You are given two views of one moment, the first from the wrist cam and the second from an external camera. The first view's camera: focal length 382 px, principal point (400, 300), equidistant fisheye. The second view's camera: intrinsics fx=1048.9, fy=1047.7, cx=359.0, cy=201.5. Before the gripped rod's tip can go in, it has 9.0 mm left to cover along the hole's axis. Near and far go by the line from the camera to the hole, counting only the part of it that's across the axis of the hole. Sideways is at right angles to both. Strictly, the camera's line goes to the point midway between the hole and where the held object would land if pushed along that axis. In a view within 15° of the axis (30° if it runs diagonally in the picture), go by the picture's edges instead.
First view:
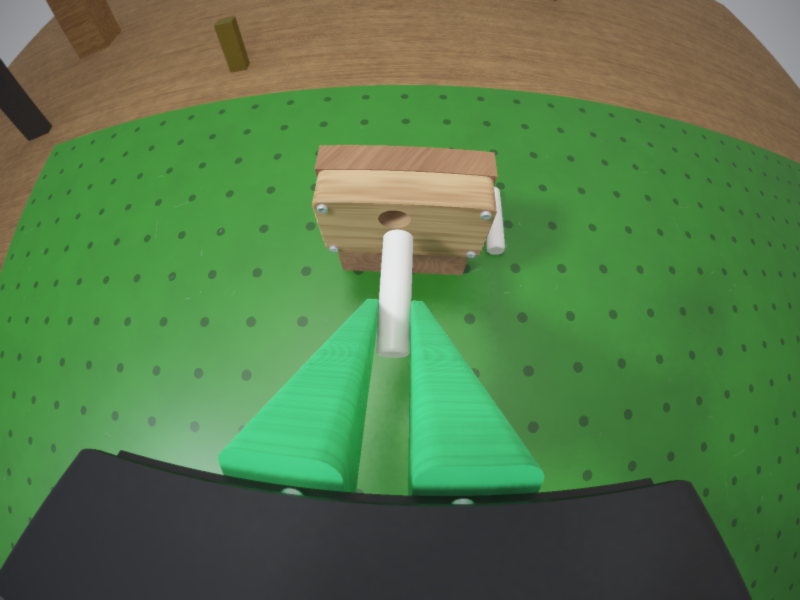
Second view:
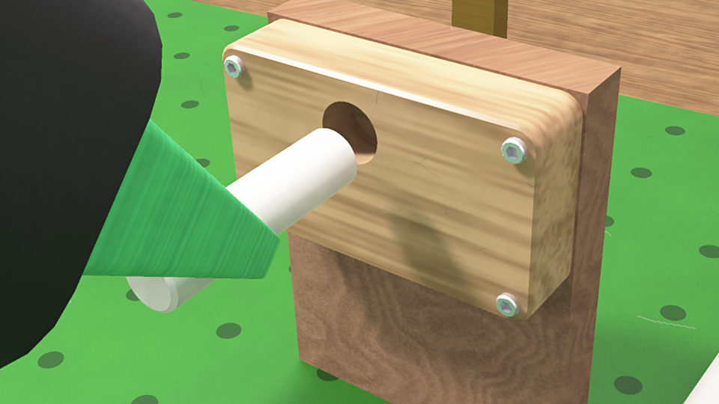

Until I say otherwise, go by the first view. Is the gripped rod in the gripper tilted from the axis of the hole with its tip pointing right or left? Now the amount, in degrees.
0 deg
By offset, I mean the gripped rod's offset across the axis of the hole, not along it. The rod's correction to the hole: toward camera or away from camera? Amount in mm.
Toward camera, 1.0 mm.
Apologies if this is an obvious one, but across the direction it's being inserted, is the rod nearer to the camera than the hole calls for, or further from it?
further
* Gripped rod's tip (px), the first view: (398, 236)
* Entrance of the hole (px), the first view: (394, 219)
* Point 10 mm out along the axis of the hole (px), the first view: (393, 236)
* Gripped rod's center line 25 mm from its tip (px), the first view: (396, 282)
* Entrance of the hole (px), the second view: (349, 133)
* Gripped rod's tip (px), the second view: (334, 155)
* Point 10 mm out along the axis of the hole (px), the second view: (323, 150)
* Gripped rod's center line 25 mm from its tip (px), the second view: (263, 204)
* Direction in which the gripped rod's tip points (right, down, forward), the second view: [0.60, -0.45, 0.67]
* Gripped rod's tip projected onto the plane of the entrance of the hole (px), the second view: (357, 139)
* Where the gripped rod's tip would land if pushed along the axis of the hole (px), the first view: (399, 220)
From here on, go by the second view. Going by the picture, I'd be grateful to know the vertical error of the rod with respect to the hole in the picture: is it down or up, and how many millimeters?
Down, 2.4 mm
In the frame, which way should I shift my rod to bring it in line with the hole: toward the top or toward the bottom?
top
